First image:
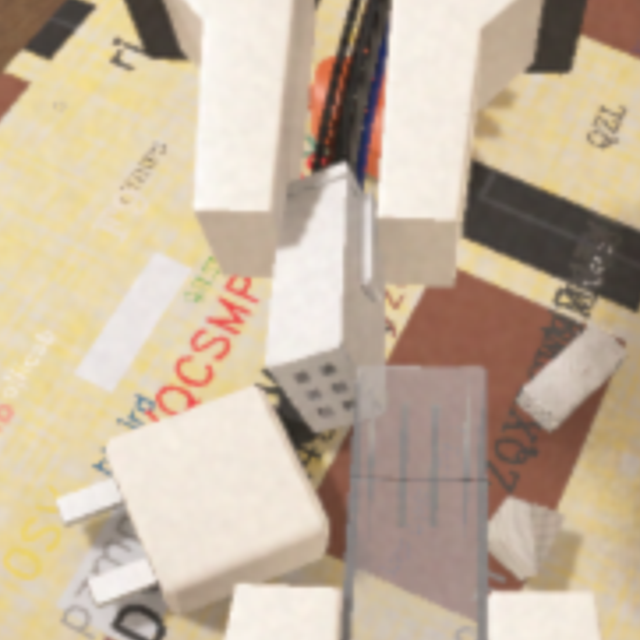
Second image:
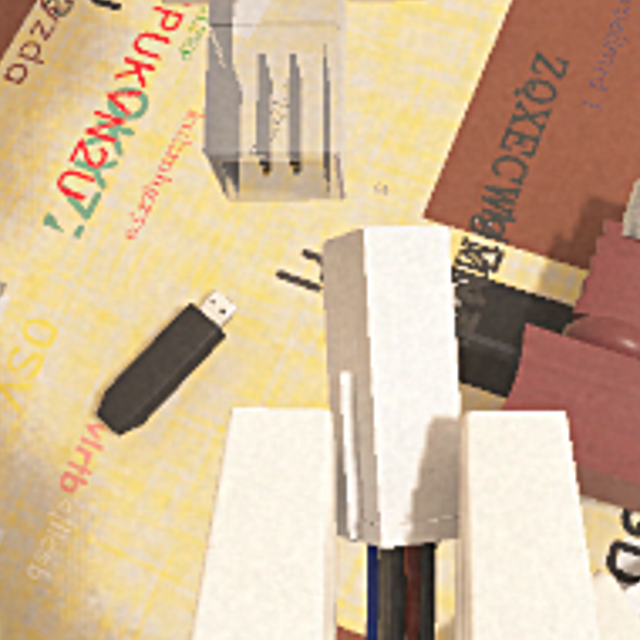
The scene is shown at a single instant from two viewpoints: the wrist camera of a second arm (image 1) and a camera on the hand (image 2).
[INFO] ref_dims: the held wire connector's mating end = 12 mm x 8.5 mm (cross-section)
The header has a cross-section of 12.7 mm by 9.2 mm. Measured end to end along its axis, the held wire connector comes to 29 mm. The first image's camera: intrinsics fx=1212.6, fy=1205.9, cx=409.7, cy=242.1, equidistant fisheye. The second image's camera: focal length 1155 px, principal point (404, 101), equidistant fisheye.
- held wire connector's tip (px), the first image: (326, 391)
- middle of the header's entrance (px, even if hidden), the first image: (420, 410)
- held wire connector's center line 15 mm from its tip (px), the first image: (331, 293)
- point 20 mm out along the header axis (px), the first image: (423, 260)
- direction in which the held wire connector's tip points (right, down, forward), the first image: [0.02, 0.66, -0.75]
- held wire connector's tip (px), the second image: (382, 234)
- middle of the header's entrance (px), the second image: (278, 180)
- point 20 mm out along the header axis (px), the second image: (276, 390)
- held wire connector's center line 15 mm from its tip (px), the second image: (391, 388)
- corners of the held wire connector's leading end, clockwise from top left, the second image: (320, 241), (363, 225), (448, 225), (398, 241)
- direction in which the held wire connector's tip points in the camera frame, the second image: [-0.06, -0.97, 0.23]
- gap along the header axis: 4.4 mm
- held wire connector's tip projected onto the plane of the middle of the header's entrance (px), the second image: (381, 189)
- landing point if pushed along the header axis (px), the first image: (324, 426)
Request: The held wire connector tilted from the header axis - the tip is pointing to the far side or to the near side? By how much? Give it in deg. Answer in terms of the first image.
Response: near side, 7 deg
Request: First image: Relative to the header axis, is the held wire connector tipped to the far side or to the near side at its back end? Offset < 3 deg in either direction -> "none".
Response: far side
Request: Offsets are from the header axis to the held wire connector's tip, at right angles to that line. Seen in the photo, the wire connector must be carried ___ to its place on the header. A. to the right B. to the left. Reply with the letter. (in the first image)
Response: A
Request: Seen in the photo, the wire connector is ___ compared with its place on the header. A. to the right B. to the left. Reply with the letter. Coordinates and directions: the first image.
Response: B
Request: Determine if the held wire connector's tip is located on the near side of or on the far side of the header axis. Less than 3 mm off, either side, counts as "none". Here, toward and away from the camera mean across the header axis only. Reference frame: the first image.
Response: far side
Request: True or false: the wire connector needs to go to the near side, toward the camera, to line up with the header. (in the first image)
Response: True
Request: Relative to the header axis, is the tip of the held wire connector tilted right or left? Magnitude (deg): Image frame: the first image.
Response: right, 2 deg
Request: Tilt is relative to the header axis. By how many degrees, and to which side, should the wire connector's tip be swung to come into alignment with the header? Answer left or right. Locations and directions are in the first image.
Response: 2 degrees, left
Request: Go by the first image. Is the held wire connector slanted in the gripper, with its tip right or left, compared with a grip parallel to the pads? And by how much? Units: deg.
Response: right, 4 deg
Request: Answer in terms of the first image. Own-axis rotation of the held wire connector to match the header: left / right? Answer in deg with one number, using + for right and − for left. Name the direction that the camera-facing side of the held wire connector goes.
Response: 22
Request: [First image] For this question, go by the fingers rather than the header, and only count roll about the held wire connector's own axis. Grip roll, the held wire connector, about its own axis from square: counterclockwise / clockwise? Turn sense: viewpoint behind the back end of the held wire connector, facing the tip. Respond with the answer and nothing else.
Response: clockwise
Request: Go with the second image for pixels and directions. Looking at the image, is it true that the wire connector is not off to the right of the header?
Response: No
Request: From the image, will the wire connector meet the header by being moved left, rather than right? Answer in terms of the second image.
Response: Yes
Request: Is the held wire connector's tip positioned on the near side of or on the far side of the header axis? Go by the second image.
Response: far side
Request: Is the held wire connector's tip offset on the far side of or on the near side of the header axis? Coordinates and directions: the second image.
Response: far side
